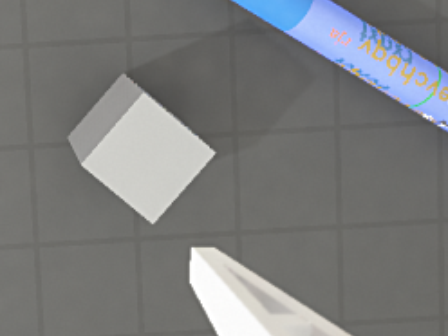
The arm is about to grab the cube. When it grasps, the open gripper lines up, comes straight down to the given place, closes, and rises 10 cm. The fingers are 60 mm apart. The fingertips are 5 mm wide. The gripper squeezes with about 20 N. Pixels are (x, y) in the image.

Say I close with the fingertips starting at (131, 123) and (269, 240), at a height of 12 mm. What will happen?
A finger hits the cube on the way in.
